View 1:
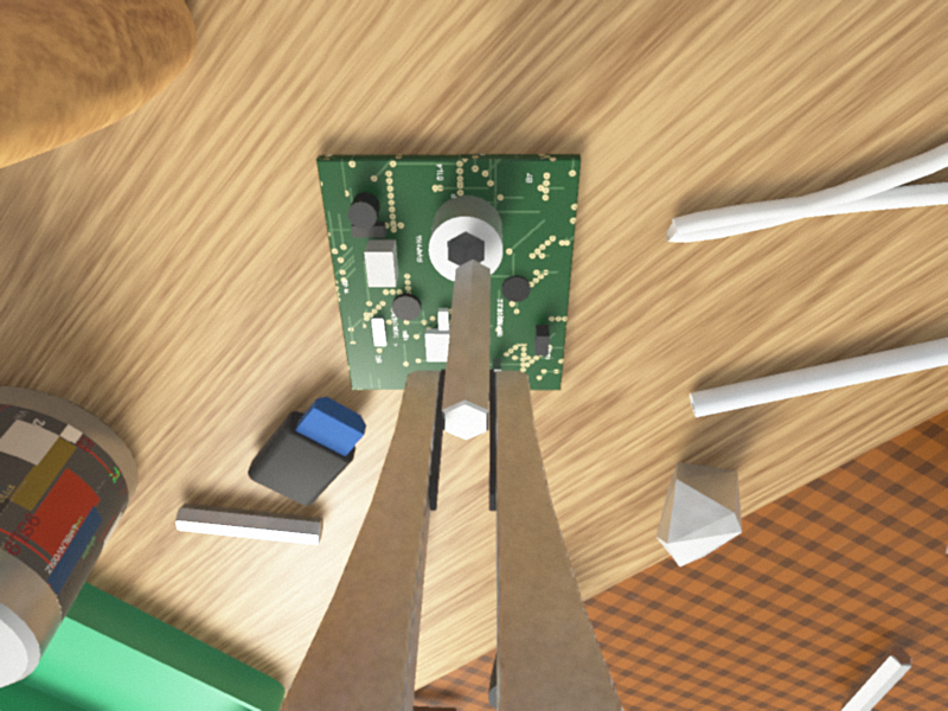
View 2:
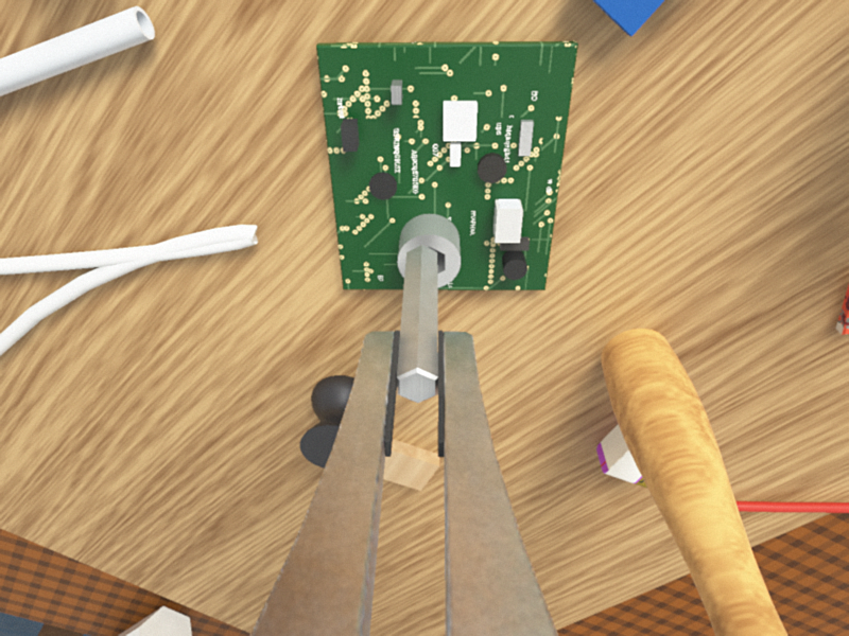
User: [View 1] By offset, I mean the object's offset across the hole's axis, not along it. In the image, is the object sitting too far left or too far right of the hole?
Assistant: Right
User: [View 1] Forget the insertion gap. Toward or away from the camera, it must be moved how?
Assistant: Toward the camera
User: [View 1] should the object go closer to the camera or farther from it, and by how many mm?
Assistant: closer to the camera, 3.7 mm
